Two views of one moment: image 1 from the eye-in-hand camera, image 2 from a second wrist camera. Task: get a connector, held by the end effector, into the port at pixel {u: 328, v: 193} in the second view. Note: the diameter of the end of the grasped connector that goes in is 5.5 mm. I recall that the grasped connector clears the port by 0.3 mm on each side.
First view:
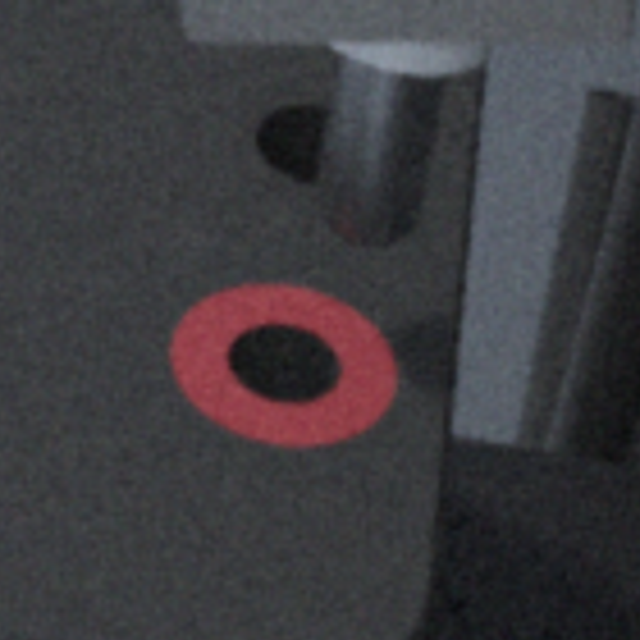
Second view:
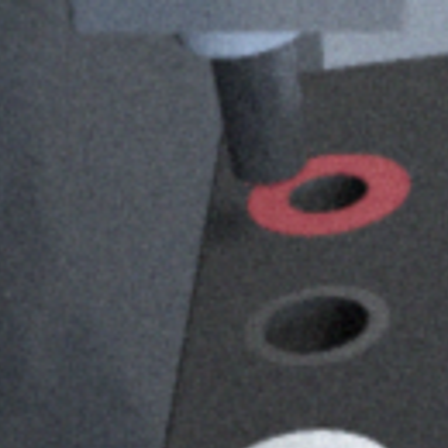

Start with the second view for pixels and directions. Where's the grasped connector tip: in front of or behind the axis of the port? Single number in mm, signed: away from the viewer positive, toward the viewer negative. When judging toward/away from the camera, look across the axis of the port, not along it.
-5.4
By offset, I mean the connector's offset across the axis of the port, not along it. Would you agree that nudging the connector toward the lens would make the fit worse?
Yes
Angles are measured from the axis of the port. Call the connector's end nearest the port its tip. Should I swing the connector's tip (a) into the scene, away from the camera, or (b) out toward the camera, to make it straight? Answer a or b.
b
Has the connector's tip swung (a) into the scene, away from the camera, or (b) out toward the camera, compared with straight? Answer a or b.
a
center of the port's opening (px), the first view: (284, 363)
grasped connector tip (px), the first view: (364, 225)
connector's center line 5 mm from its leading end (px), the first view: (380, 136)
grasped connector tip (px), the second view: (272, 172)
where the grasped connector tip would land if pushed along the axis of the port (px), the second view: (282, 238)
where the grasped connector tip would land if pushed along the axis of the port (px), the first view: (352, 300)
